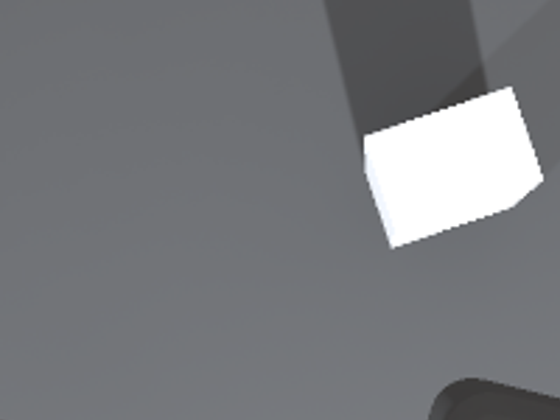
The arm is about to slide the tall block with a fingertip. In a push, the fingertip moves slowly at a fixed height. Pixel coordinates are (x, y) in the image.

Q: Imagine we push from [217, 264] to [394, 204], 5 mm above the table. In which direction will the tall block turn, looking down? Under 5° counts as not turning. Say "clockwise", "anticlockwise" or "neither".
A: neither
